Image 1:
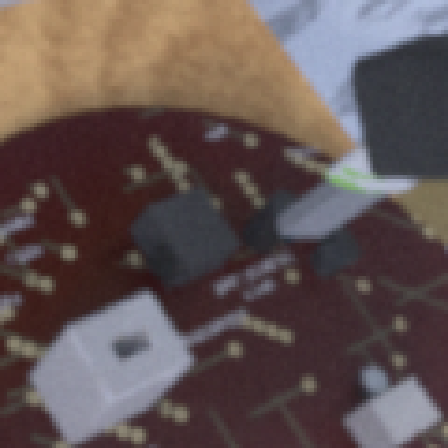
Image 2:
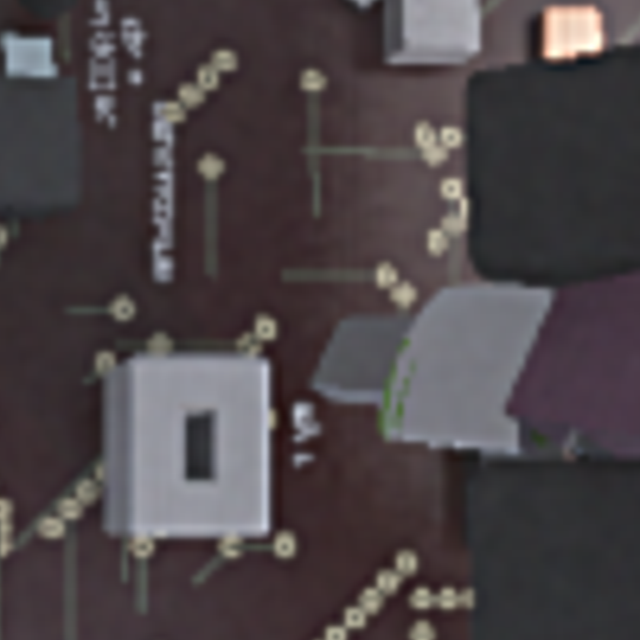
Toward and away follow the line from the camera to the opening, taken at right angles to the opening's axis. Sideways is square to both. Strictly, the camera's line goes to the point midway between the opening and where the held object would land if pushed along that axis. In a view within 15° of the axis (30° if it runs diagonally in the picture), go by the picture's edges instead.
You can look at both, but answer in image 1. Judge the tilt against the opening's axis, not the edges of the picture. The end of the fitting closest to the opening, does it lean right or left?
It leans left.

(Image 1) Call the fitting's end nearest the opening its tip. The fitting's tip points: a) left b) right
a

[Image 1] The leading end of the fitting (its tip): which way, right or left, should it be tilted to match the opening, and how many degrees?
Right, 6°

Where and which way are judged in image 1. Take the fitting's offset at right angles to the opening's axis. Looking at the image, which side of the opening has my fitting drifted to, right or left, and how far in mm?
Right, 4 mm

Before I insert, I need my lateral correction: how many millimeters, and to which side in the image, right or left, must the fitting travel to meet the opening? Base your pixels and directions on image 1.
4 mm, left

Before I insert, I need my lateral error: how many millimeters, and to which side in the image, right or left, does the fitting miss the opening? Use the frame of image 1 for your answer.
4 mm, right

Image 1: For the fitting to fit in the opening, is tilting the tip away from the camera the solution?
No

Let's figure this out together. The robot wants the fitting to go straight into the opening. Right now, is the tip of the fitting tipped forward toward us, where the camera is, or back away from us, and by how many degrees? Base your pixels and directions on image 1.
Back away from us, 7 degrees.

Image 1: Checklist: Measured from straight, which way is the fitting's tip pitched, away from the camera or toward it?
The tip is pitched 7° away from the camera.

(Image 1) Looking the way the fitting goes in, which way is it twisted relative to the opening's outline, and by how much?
Clockwise, 26°

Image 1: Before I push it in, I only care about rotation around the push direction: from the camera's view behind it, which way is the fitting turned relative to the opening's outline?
Clockwise
